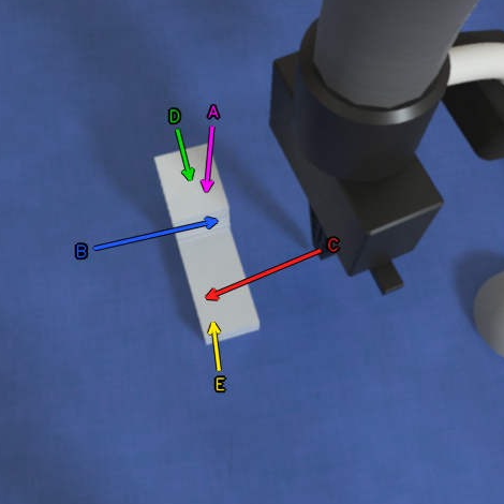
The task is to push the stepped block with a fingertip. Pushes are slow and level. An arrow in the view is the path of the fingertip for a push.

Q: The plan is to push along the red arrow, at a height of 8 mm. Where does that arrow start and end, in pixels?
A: From [319, 250] to [207, 297]

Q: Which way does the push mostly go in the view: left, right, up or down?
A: left

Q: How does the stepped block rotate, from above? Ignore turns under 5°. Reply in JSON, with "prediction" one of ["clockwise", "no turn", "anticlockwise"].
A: {"prediction": "clockwise"}
